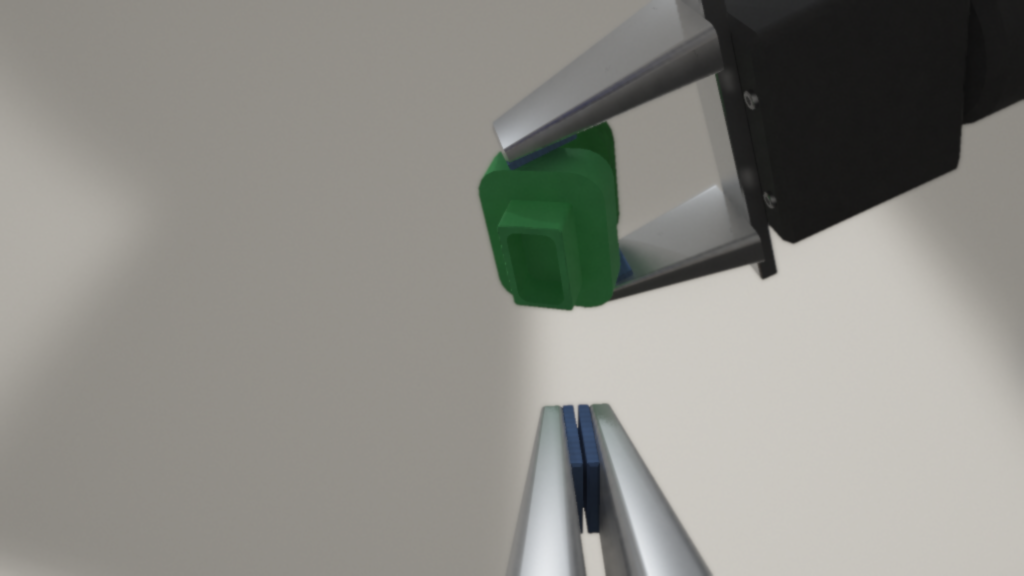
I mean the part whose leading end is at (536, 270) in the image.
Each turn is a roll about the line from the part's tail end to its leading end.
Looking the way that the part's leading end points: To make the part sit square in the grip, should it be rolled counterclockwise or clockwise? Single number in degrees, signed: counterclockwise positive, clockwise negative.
-12.3
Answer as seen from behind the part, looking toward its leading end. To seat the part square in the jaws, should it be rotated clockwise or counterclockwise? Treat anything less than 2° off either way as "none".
clockwise
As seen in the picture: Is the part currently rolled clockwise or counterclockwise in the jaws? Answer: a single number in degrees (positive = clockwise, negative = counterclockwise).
+12.3
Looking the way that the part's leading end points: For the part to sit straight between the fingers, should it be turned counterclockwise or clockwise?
clockwise
